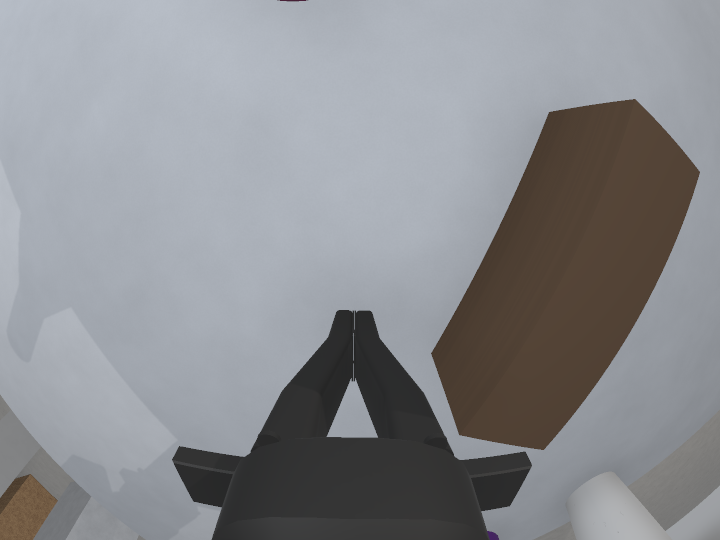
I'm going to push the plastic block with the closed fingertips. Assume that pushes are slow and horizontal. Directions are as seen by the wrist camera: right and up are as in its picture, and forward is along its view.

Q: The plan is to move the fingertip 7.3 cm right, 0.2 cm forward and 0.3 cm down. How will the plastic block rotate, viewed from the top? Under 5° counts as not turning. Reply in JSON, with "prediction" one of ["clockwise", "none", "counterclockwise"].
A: {"prediction": "counterclockwise"}
